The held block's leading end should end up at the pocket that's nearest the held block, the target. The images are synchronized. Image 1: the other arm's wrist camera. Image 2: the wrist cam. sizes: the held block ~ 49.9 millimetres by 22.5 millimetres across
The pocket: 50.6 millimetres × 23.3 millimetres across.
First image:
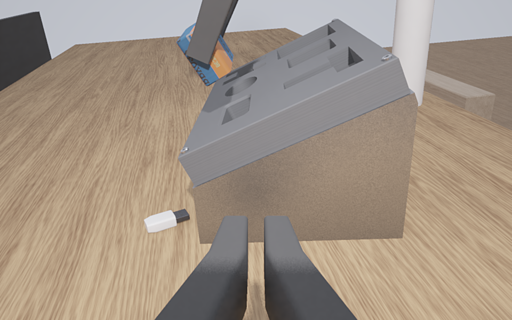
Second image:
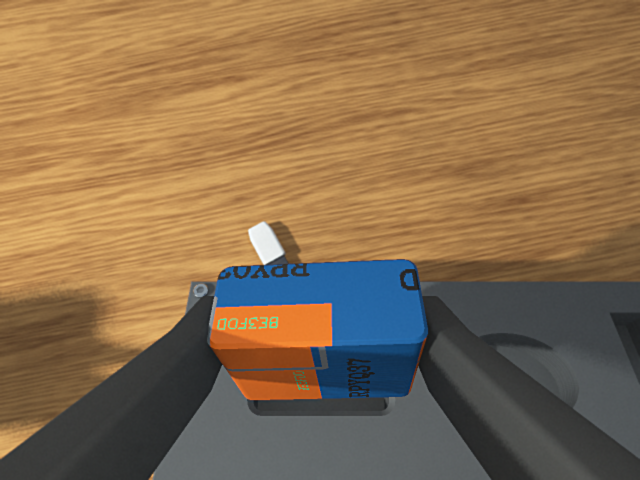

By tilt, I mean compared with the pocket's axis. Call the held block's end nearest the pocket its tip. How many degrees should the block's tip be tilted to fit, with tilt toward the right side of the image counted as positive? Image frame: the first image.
-6°
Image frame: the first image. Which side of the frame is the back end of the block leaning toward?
Left
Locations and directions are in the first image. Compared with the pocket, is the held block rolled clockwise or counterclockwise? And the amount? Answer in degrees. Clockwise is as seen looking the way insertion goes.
0°
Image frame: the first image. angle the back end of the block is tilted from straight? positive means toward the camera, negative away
+3°
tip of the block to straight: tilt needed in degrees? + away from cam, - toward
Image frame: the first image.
-3°
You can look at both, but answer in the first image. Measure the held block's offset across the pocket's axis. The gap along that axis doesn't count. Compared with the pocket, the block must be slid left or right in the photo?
Left
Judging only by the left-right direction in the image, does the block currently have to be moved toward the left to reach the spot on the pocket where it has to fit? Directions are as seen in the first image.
Yes
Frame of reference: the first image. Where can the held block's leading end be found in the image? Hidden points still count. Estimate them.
(220, 70)
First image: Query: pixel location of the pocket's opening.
(235, 108)
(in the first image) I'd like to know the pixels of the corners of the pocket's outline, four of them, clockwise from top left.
(225, 105), (249, 94), (246, 112), (219, 125)
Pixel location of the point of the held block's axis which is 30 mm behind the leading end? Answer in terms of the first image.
(198, 37)
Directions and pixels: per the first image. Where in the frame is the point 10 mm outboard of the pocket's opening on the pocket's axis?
(229, 98)
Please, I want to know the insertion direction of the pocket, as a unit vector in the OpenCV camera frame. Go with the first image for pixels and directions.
[0.44, 0.82, 0.36]
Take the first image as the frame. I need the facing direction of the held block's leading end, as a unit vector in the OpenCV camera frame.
[0.52, 0.75, 0.41]
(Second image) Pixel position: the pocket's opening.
(321, 377)
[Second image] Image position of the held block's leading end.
(326, 362)
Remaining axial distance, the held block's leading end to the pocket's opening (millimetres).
32 mm
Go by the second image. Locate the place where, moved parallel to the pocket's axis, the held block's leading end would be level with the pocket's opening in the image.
(325, 388)
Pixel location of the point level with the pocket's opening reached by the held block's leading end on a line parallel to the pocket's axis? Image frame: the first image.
(239, 106)
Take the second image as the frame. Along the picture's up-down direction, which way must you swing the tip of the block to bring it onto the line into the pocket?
Upward
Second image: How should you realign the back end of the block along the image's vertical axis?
Tilt it down
